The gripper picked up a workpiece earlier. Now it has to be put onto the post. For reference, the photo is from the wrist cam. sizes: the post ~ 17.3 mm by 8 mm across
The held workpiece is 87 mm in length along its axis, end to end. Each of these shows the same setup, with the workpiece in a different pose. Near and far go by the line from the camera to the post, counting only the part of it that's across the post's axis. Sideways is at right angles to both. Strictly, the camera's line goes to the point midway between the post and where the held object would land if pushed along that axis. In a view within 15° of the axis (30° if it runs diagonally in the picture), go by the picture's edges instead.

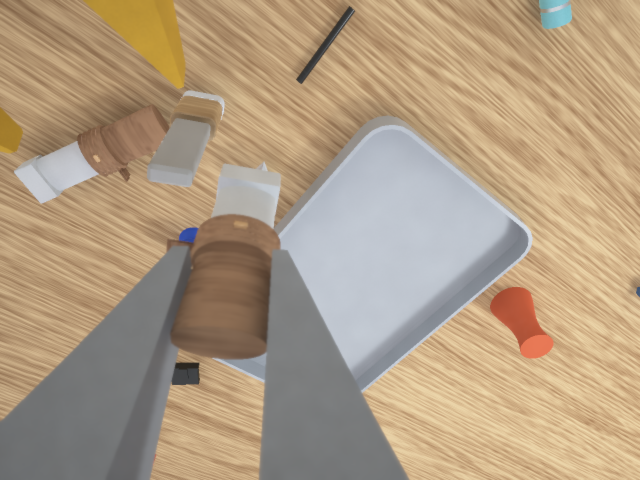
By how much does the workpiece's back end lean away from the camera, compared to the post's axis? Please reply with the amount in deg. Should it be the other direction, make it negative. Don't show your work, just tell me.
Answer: -0.1

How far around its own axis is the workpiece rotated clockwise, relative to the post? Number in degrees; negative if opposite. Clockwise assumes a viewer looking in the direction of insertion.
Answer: 0.1

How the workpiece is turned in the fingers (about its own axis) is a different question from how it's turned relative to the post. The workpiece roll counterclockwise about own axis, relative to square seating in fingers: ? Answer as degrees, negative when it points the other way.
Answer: -7.5

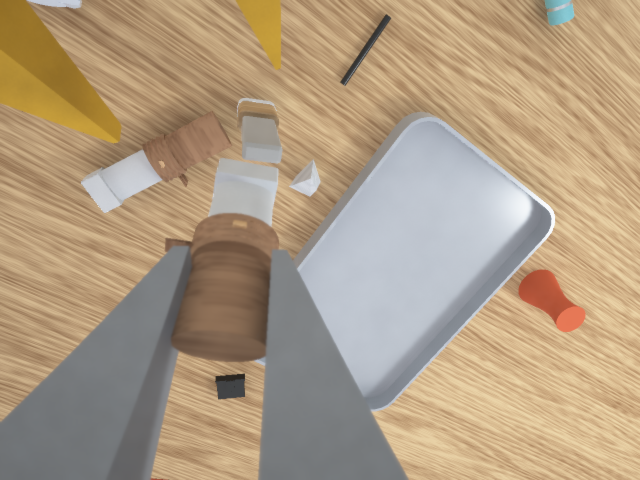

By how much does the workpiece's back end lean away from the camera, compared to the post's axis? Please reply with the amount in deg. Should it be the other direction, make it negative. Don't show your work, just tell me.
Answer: 8.4

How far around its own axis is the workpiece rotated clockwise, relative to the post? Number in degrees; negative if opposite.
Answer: 2.8

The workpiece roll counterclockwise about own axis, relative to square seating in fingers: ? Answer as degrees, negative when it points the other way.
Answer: -8.4

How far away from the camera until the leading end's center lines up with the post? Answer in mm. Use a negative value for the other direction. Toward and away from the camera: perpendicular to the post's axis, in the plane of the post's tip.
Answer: -1.5

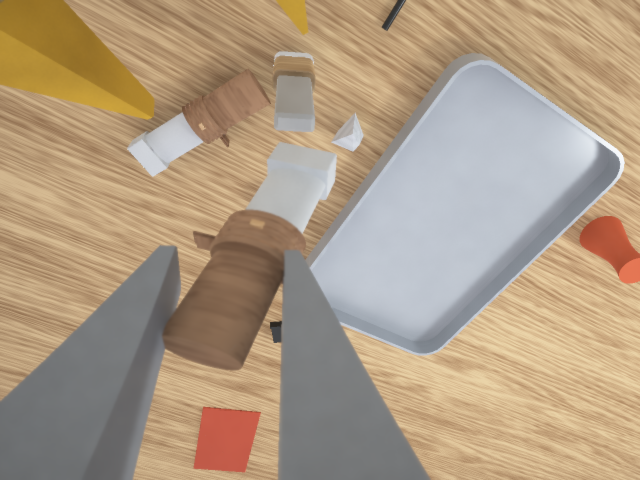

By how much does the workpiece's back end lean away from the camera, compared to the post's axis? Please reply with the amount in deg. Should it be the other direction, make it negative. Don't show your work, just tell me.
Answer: 8.6

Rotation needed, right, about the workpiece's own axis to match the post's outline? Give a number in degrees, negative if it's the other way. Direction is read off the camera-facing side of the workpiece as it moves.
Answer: 1.3

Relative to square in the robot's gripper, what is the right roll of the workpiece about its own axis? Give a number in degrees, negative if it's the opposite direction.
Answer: -3.1

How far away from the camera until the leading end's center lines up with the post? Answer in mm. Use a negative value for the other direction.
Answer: -3.5

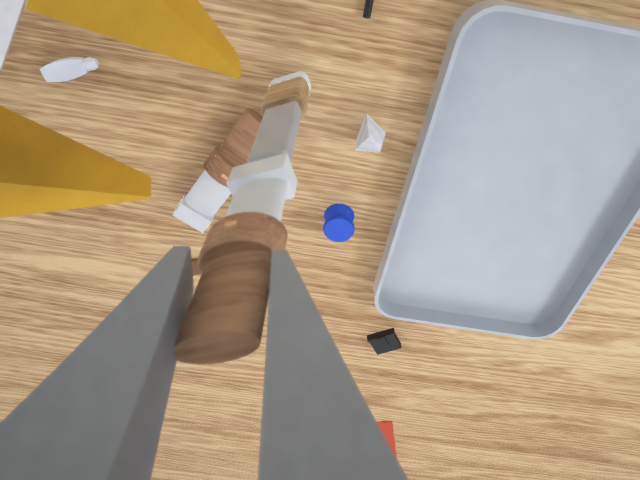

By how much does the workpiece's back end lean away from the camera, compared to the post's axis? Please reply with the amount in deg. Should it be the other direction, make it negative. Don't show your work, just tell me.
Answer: -0.2

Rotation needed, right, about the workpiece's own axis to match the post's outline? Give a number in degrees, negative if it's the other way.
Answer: 0.0

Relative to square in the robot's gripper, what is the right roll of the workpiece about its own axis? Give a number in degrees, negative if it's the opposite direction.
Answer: -22.2

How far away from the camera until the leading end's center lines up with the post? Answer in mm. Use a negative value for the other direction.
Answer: 0.2

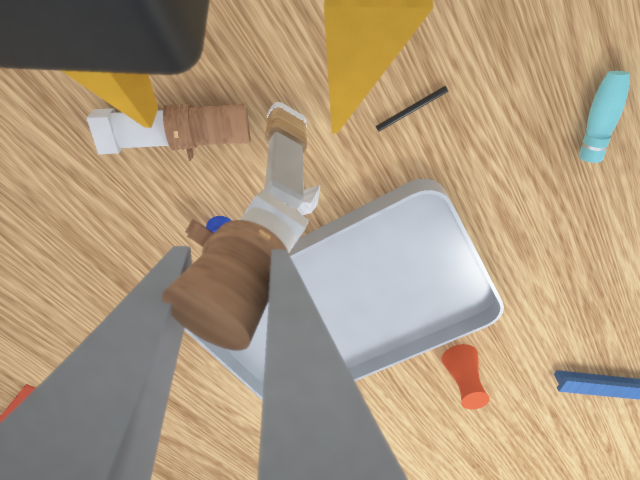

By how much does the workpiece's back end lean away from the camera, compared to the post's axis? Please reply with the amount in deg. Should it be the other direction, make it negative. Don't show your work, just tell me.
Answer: -16.3

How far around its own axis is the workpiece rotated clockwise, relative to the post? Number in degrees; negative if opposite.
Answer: 0.2

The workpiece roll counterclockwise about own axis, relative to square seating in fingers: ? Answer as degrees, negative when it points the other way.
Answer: -29.6

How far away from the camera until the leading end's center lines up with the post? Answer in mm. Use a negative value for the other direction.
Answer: 1.3

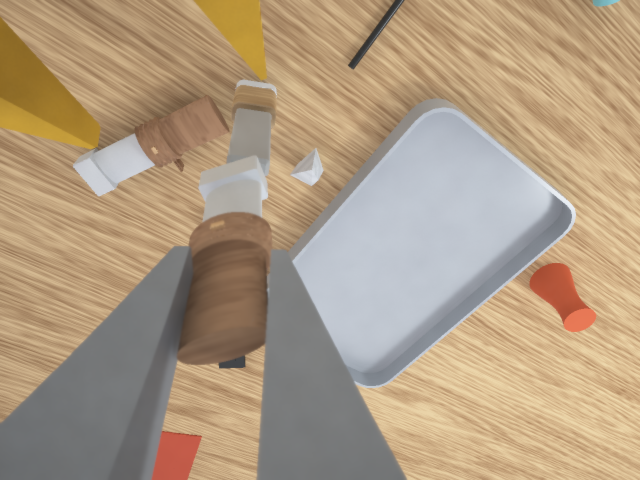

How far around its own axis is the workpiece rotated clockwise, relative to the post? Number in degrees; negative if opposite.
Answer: -26.1

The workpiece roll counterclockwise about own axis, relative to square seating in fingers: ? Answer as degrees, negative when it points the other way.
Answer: 20.5

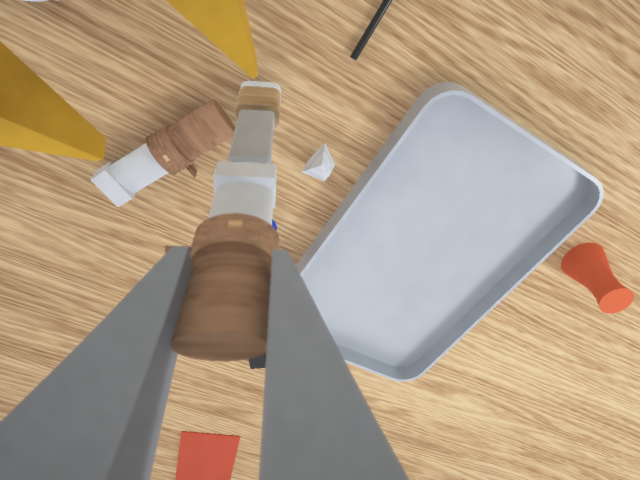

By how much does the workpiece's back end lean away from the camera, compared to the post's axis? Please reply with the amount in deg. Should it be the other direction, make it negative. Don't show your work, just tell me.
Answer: 0.0

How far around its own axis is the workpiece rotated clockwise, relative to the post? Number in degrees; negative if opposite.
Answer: 0.0

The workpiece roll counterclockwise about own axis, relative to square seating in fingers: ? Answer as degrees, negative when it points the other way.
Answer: 0.0

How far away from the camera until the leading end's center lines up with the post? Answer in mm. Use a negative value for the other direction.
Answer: 0.0

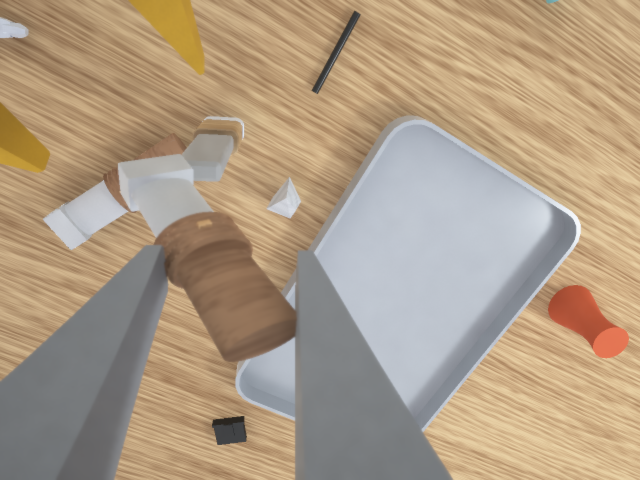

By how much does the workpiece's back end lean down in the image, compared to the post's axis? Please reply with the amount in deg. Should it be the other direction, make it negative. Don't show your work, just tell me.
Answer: 16.7

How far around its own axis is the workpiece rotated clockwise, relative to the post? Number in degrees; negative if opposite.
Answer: 0.0

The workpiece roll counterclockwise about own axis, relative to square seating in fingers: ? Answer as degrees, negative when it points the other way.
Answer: -4.8

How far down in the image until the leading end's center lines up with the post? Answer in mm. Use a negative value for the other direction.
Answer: 1.9
